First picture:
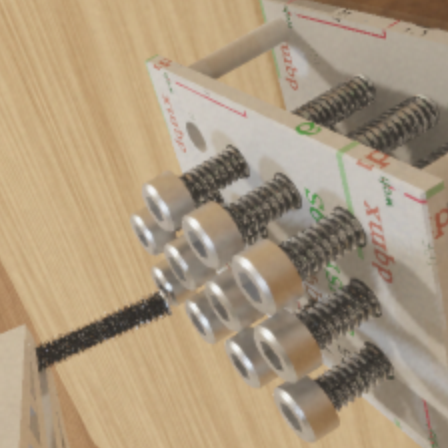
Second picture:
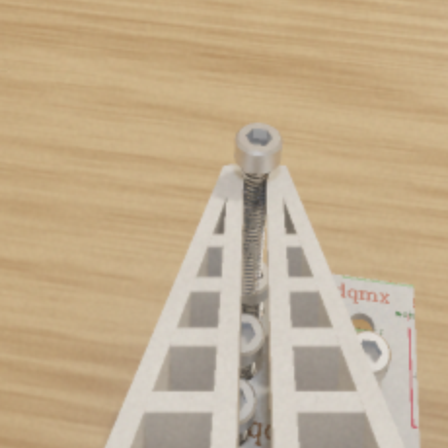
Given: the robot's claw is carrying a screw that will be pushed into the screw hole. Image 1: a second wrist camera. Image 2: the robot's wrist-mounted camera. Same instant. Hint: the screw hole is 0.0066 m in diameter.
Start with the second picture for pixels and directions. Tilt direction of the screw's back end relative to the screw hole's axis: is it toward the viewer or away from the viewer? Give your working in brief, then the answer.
If it were straight, the screw would be seen about 28° from end-on
It's seen about 37° from end-on
Its back end leans 37 - 28 = 9° away from the viewer, so its tip points toward the viewer
Answer: Away
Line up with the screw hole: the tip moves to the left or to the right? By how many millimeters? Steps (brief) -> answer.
Tip at (246, 285), screw hole at (361, 326)
Gap along the axis ≈ 17.8 mm
Pushed straight in, it lands at (245, 323)
Its miss has a component of 115.6 px to the left
Scale that way ≈ 4.22 px/mm
Offset = 115.6 / 4.22 = 27.4 mm
Answer: Right, 27.4 mm
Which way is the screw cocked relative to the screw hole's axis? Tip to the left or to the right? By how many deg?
0°
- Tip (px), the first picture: (167, 301)
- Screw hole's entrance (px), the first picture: (196, 137)
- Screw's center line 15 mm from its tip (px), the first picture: (97, 332)
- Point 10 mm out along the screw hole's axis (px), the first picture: (151, 162)
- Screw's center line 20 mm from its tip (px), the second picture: (251, 223)
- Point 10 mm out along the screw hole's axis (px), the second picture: (366, 305)
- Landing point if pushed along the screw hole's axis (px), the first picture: (241, 256)
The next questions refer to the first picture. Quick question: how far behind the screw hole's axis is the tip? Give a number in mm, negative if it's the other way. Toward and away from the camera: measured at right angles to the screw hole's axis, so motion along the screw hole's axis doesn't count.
+14.0
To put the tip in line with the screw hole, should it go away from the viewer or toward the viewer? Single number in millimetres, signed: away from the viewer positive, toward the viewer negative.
-14.0
